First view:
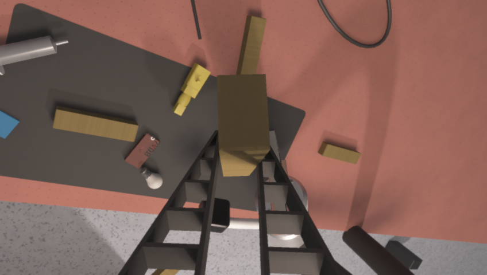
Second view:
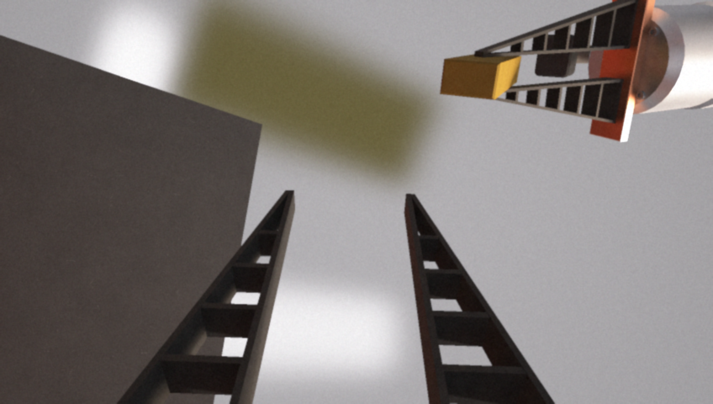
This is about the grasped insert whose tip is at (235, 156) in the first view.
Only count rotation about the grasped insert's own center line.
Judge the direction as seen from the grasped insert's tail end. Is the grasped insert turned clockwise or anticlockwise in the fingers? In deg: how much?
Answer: 4 deg anticlockwise

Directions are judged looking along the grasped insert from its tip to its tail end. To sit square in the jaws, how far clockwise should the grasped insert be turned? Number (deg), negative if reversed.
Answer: -4
